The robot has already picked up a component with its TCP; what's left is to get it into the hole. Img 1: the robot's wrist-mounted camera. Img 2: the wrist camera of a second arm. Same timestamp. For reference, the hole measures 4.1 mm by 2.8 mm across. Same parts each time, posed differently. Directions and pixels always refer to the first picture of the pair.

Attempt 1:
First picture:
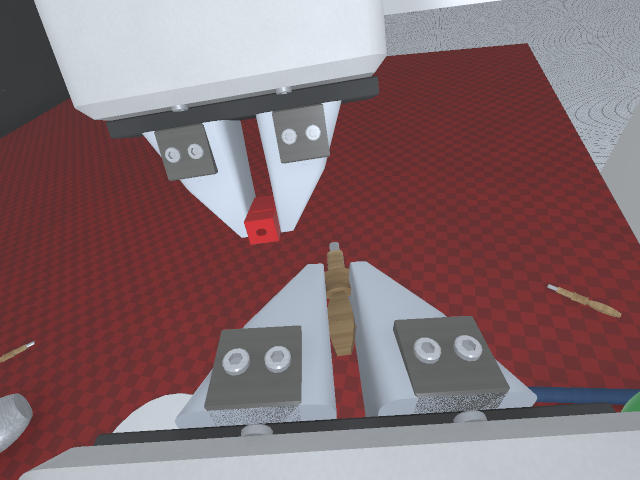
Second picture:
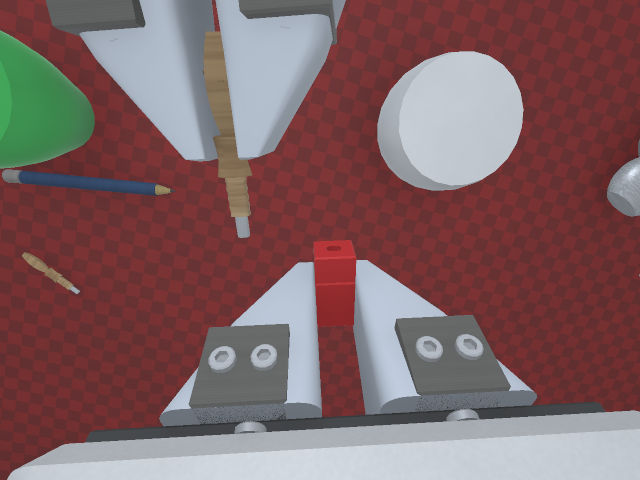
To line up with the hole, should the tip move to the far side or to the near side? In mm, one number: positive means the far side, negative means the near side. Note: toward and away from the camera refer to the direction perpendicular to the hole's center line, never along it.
-2.0

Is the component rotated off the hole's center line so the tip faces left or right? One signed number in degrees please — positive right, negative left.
0.0
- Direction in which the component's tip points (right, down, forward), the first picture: [-0.01, -0.50, 0.87]

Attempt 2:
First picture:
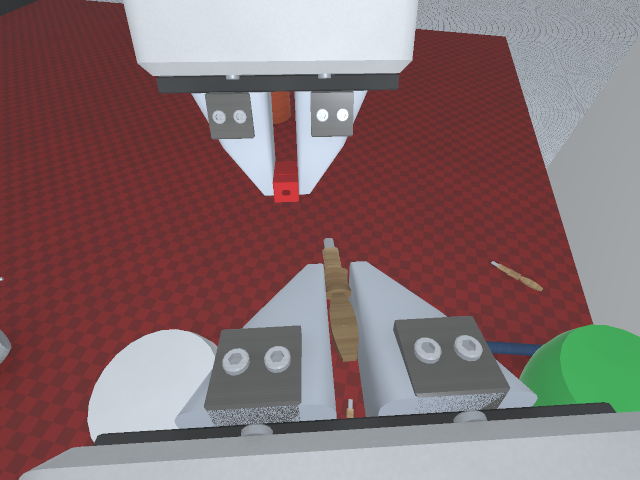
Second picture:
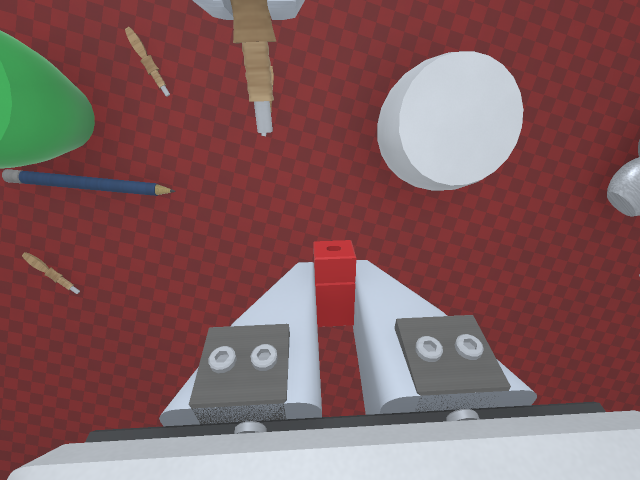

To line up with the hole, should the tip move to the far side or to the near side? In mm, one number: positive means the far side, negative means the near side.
-4.6

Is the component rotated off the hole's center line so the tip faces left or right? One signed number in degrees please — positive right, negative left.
-1.0
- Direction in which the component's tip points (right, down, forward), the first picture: [-0.08, -0.57, 0.82]

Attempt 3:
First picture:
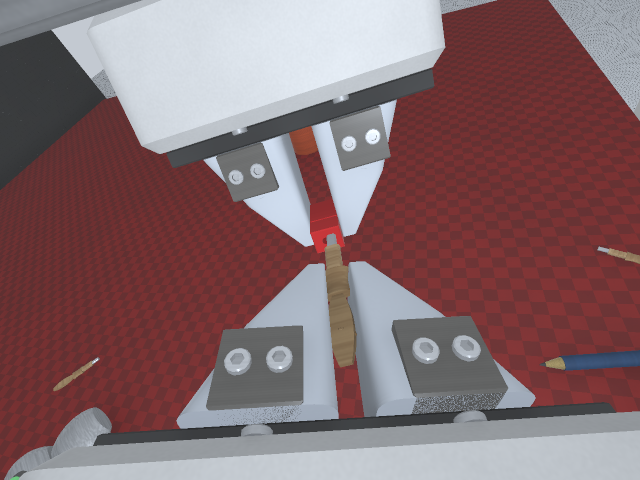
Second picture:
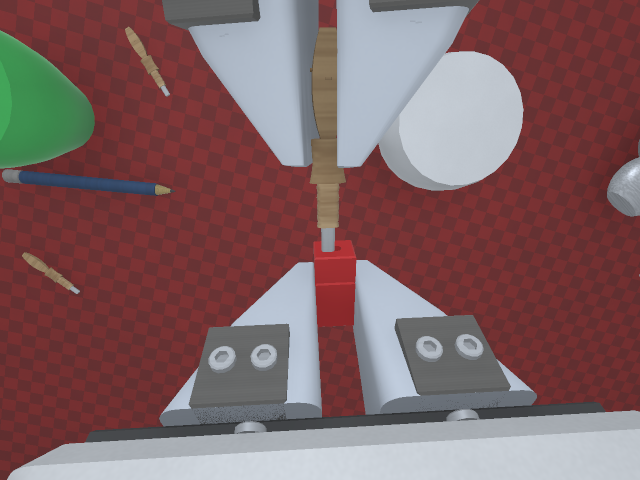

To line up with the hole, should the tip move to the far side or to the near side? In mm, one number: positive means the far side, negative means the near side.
1.7

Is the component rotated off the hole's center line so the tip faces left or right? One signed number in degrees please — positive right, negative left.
-0.5
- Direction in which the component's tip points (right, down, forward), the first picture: [-0.05, -0.63, 0.77]

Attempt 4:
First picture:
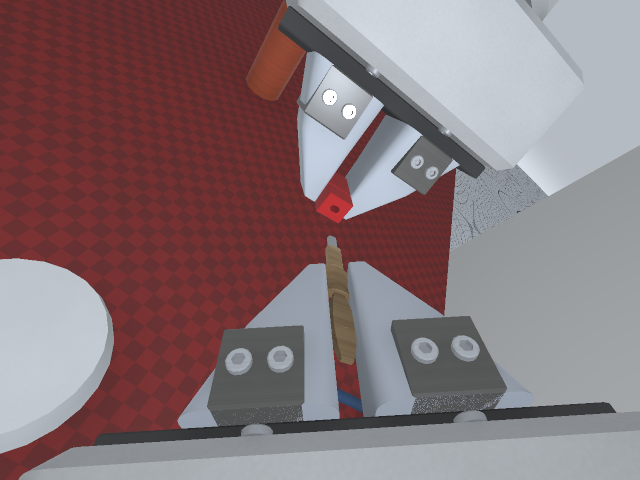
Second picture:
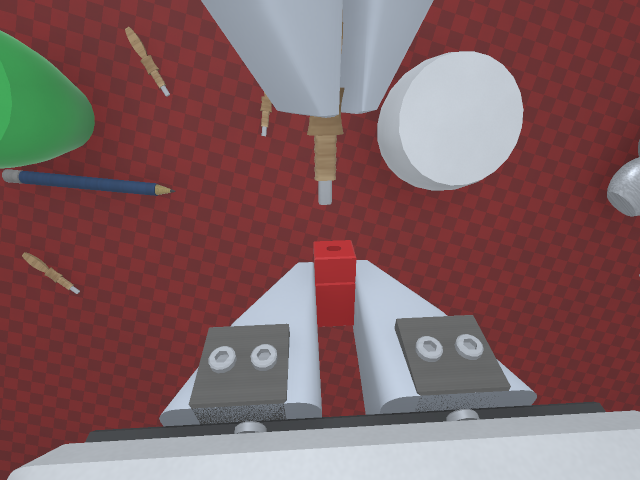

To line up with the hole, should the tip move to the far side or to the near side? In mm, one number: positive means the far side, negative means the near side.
-5.7

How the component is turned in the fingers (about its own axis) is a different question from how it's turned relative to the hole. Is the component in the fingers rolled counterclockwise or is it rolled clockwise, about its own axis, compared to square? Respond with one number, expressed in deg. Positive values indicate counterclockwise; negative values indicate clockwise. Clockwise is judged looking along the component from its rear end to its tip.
-31.0

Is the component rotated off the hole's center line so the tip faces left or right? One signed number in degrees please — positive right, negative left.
0.1
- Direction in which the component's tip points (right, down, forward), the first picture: [-0.04, -0.60, 0.80]
